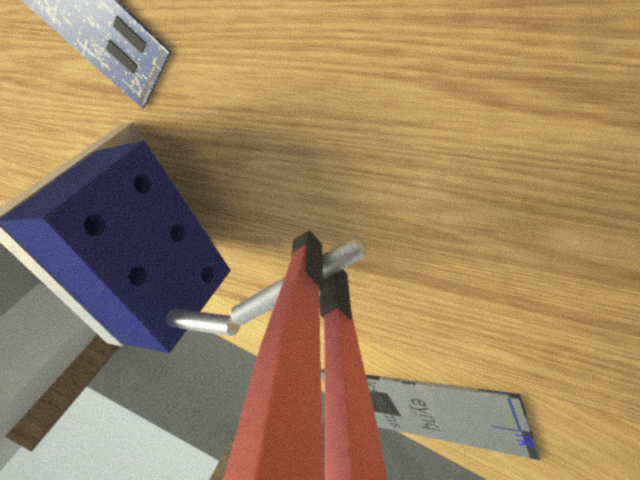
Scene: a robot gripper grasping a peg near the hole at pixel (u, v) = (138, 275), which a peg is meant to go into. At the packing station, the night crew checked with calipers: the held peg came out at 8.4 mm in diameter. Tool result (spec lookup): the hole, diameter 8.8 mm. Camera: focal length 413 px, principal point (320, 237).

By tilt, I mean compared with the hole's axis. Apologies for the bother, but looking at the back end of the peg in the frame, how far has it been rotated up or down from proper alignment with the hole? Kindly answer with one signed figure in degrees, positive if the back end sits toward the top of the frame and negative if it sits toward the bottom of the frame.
+30.2°
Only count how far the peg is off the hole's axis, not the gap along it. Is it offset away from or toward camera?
Away
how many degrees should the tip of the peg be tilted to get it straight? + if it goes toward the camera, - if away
-4.6°
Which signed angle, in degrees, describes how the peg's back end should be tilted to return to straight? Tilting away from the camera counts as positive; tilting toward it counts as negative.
-4.6°
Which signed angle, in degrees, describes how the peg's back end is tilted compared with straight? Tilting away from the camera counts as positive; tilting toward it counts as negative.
+4.6°
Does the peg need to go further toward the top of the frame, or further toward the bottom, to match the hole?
Further toward the top
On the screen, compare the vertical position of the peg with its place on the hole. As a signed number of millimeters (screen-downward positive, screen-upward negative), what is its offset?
+13.4 mm
